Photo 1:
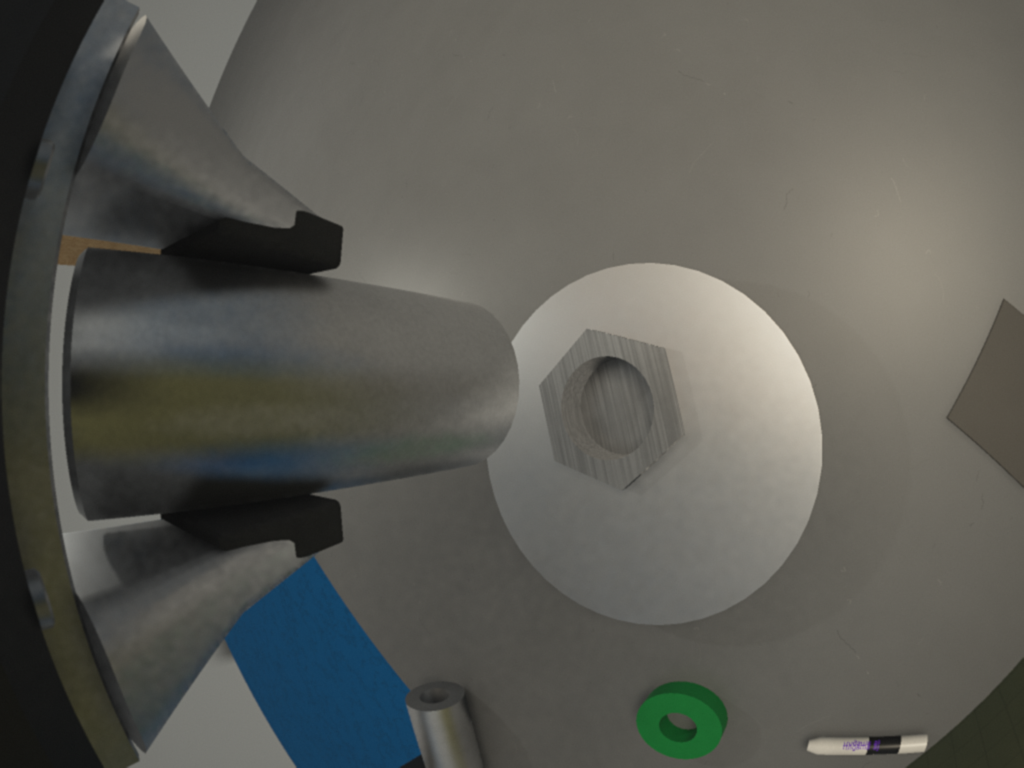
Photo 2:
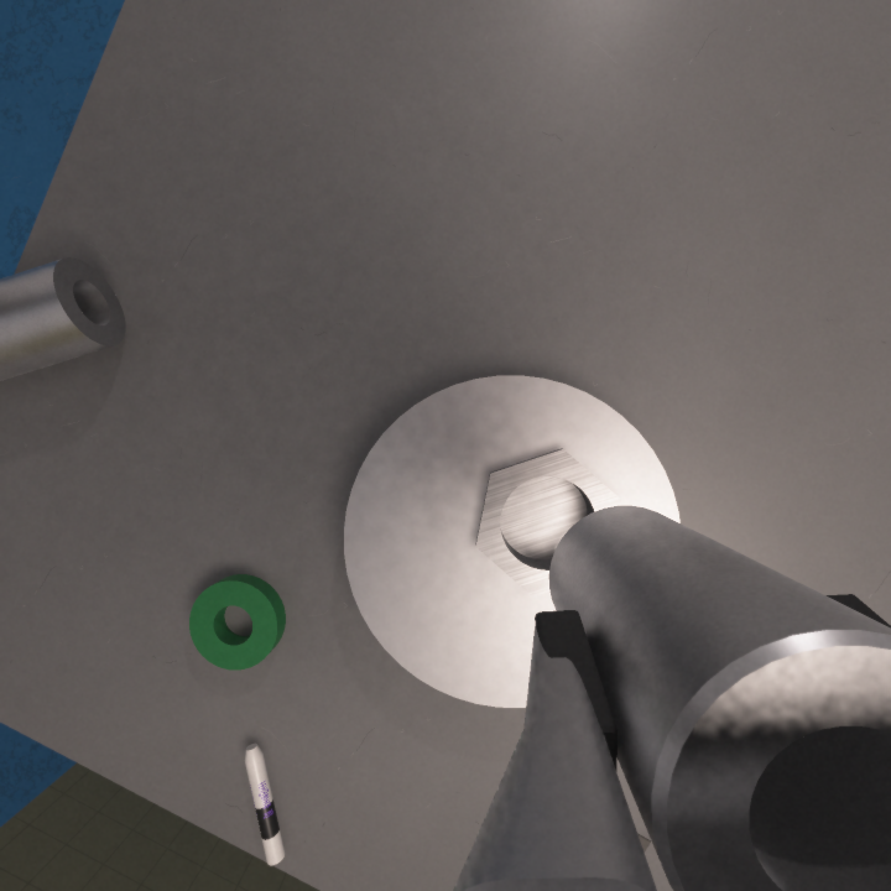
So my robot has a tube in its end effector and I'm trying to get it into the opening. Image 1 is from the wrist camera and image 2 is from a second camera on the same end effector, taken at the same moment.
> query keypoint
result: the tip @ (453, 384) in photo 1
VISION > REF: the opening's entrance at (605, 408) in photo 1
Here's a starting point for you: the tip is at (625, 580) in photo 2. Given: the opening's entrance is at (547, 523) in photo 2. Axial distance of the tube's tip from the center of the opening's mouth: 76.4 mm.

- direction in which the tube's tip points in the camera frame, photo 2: [0.06, -0.04, 1.00]

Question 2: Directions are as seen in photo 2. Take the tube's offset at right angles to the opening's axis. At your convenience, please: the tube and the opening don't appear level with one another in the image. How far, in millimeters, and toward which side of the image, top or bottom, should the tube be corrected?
Toward the bottom, 1 mm

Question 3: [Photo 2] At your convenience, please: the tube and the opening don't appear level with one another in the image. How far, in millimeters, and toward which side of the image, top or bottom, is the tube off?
Toward the top, 1 mm
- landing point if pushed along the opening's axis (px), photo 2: (570, 521)

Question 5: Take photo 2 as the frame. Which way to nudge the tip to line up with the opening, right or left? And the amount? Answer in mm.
left, 9 mm

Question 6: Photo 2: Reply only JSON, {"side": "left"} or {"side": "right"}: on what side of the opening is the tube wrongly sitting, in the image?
{"side": "right"}
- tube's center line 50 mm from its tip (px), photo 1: (235, 384)
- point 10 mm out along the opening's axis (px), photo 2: (551, 528)
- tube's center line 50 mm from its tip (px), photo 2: (719, 681)
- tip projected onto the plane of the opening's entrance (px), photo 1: (604, 384)
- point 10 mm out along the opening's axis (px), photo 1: (592, 409)
